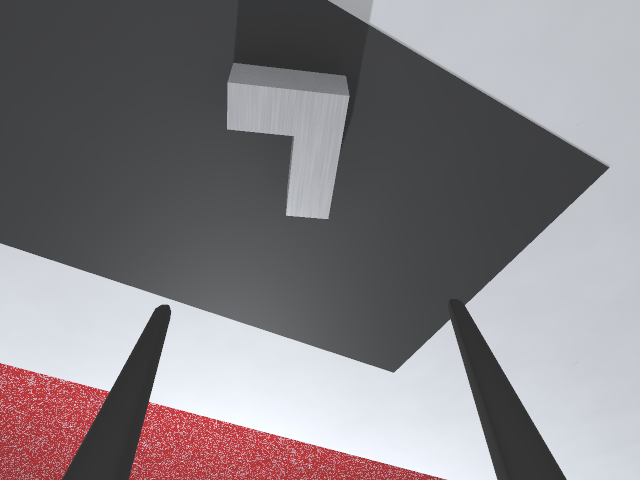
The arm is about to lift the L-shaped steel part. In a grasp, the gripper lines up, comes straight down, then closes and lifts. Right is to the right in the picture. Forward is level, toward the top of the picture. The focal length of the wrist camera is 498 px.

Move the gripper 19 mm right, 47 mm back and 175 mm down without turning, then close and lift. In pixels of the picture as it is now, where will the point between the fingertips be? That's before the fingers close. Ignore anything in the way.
(339, 146)

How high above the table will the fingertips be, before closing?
5 mm

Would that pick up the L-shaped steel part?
Yes.

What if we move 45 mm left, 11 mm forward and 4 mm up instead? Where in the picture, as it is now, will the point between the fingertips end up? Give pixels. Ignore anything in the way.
(132, 292)

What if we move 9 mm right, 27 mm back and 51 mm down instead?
(333, 256)

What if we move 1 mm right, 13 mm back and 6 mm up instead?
(314, 353)

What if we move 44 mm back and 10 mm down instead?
(311, 371)
